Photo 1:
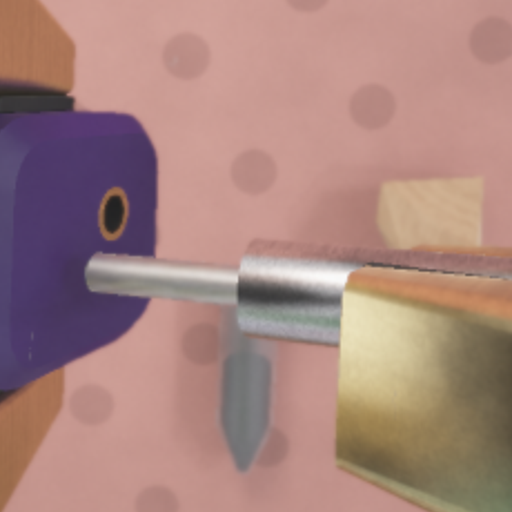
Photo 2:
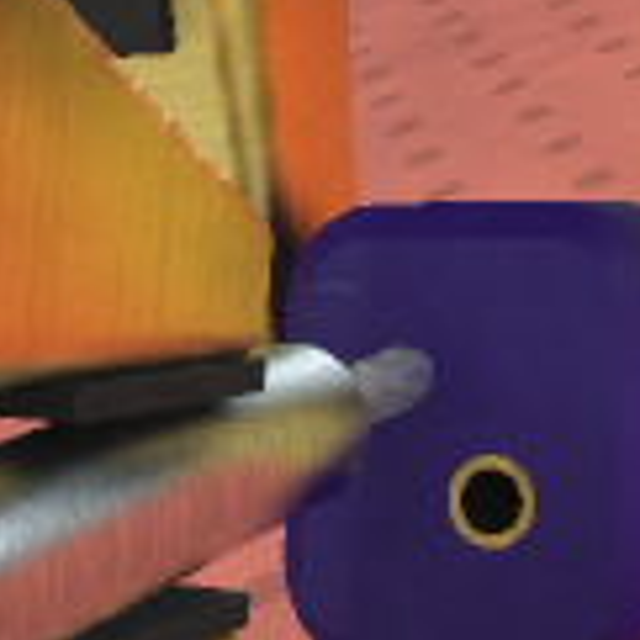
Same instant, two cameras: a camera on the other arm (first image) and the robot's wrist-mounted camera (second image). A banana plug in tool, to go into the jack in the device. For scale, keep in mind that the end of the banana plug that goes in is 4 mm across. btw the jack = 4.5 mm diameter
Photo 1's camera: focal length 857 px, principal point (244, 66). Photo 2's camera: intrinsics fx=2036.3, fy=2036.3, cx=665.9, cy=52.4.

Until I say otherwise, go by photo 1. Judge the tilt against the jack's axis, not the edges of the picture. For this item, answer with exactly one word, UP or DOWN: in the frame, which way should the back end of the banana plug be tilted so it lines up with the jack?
DOWN
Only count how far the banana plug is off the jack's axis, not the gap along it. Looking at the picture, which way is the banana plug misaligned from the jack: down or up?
Down
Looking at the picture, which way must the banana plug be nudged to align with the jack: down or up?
Up
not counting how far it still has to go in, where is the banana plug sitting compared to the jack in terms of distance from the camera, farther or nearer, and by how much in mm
nearer, 7.5 mm
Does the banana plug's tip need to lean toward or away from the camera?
It needs to lean away from the camera.
